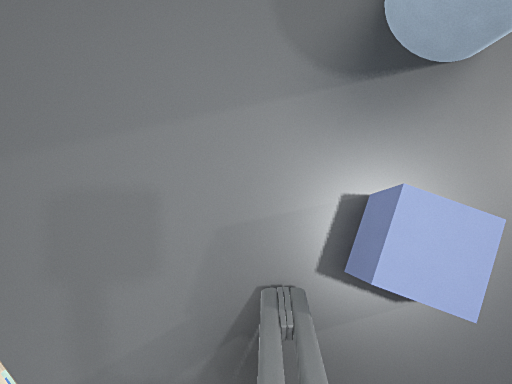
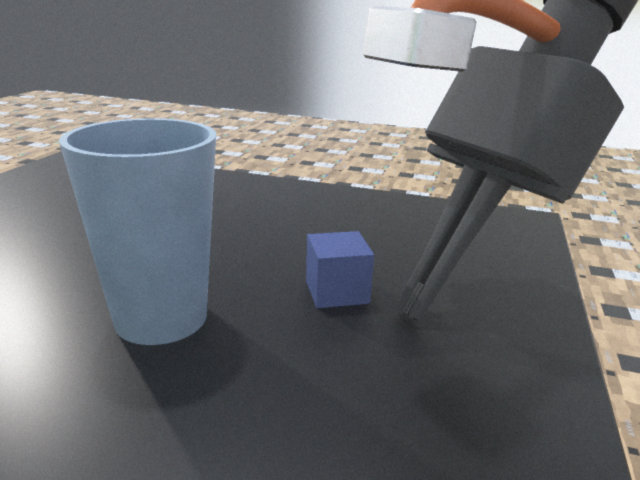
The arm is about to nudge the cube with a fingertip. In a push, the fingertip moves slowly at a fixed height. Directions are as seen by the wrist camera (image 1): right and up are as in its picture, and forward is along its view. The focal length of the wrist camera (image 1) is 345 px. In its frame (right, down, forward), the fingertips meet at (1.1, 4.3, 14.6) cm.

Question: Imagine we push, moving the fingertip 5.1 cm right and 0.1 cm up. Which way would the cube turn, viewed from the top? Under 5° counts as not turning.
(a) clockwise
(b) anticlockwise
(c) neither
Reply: b
